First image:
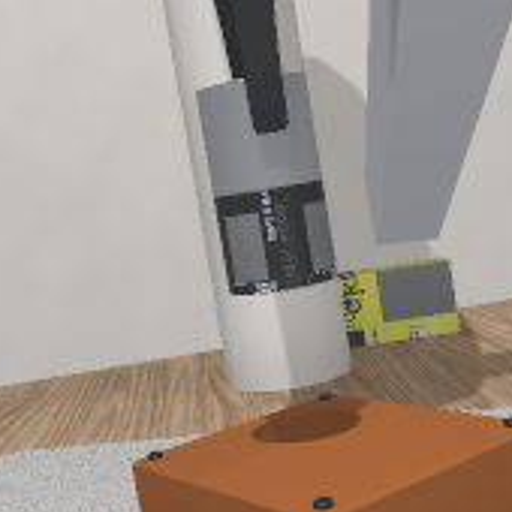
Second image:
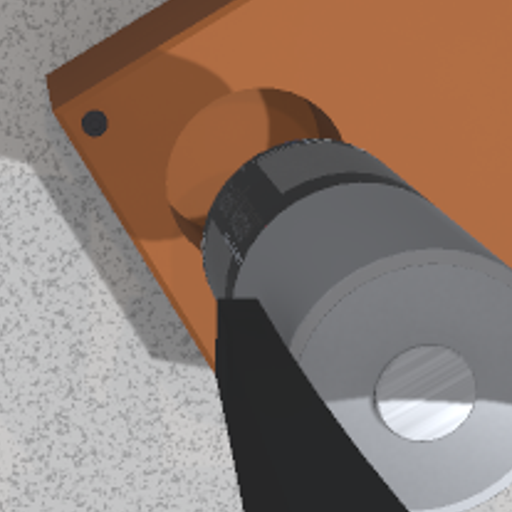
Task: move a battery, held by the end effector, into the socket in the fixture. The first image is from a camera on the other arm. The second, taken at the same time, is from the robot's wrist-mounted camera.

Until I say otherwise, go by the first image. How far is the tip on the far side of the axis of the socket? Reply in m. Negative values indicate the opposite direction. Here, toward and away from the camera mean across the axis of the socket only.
-0.0001
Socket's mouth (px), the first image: [306, 425]
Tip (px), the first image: [283, 284]
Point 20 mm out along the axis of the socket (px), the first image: [295, 361]
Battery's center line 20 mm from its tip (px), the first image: [272, 219]
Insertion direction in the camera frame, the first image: [0.17, 0.98, 0.05]
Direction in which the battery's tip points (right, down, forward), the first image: [0.16, 0.98, 0.06]
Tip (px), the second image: [308, 243]
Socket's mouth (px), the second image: [258, 179]
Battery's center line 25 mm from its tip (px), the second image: [347, 293]
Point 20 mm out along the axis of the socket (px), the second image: [278, 206]
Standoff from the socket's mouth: 0.0434 m
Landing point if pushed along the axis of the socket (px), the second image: [258, 179]
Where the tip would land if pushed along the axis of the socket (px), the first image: [307, 425]
